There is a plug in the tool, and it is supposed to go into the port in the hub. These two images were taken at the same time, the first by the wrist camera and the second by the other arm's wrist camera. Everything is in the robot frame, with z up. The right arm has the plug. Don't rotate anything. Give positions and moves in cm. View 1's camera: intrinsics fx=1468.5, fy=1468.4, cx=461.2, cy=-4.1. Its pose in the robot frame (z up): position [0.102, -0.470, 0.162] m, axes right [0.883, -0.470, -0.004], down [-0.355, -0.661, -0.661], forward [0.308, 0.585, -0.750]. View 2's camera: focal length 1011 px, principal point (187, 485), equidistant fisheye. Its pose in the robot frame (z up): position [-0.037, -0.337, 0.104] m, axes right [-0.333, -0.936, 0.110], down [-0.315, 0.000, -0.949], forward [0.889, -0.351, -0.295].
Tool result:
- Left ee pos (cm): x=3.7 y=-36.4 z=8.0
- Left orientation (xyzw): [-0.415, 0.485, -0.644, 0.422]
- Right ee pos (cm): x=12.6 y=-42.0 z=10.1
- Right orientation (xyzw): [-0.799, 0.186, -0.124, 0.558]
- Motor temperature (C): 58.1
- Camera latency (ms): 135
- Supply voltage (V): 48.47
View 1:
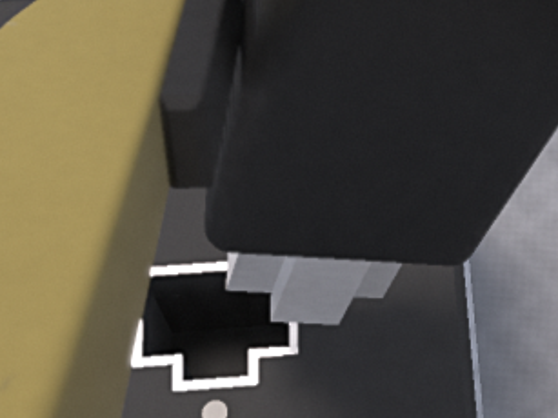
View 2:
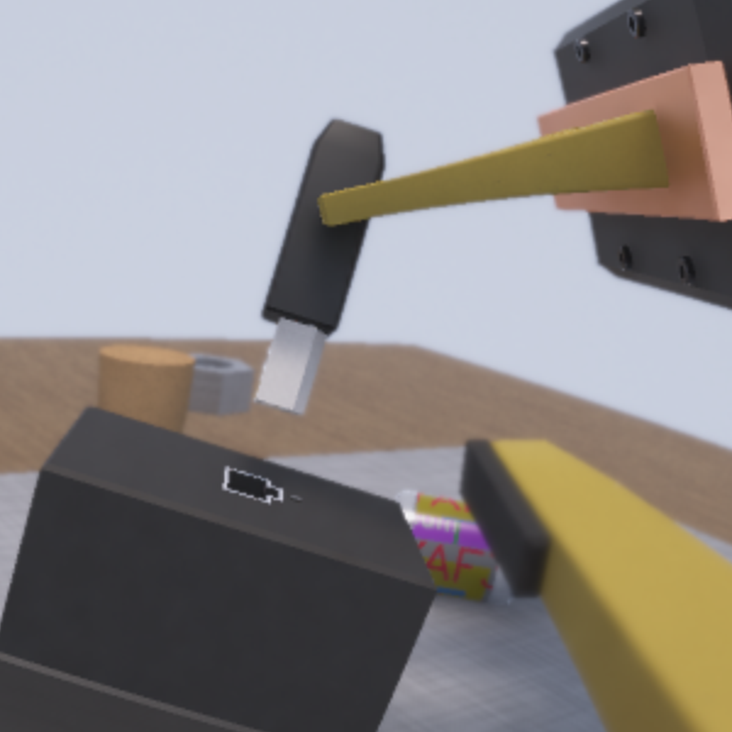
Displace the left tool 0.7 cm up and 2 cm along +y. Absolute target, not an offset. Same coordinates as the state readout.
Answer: x=3.7 y=-34.4 z=8.7

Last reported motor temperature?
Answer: 58.1 C
